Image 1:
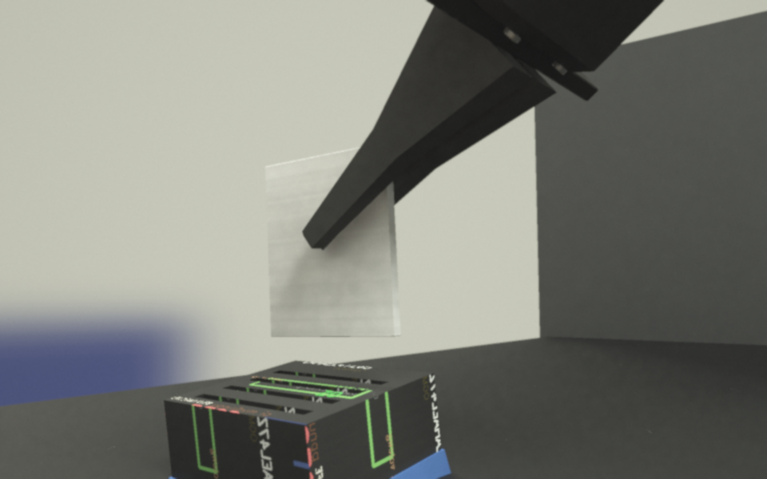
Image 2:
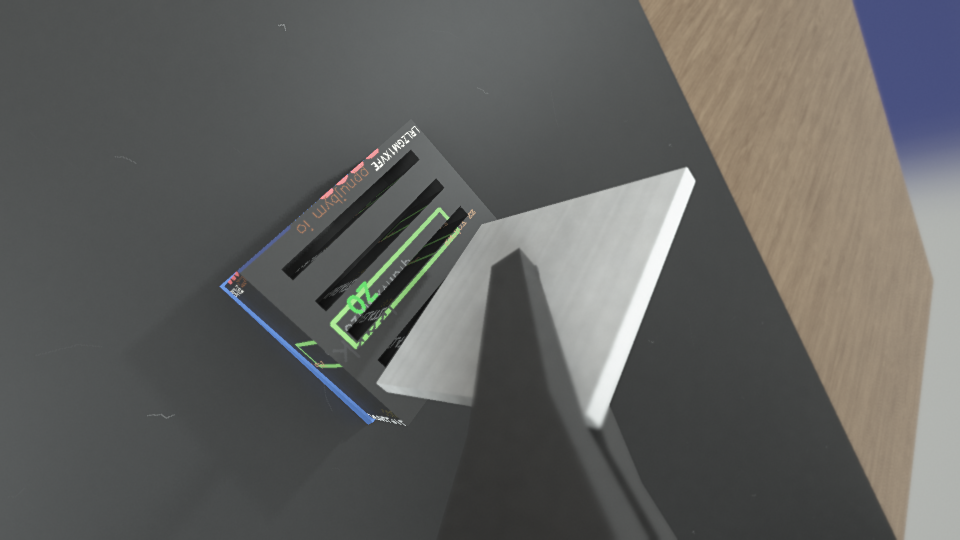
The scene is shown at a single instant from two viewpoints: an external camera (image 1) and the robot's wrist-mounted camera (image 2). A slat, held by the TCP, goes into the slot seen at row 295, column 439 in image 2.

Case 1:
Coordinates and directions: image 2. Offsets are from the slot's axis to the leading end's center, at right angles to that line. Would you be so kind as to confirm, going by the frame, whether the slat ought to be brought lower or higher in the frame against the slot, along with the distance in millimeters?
Higher, 1 mm
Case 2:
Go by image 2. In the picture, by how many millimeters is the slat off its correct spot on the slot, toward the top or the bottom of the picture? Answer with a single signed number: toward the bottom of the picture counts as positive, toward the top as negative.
+1 mm
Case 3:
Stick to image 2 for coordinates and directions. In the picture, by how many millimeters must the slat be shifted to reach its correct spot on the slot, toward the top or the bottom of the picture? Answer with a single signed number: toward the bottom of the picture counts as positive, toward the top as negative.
-1 mm
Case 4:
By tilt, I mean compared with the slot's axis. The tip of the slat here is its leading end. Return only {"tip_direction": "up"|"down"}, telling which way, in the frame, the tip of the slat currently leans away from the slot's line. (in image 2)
{"tip_direction": "up"}
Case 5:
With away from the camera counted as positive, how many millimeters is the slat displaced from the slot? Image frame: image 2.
-9 mm
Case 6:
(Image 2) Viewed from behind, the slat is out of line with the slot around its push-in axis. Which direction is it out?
Counterclockwise
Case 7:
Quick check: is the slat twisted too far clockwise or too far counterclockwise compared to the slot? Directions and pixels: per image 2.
counterclockwise
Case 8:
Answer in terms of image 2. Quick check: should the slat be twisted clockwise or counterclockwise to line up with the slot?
clockwise
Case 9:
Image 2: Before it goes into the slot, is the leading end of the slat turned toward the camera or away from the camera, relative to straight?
toward
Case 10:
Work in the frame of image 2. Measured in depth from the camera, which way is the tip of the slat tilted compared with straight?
Toward the camera
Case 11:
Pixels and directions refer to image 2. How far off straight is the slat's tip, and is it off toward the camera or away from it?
5°, toward the camera
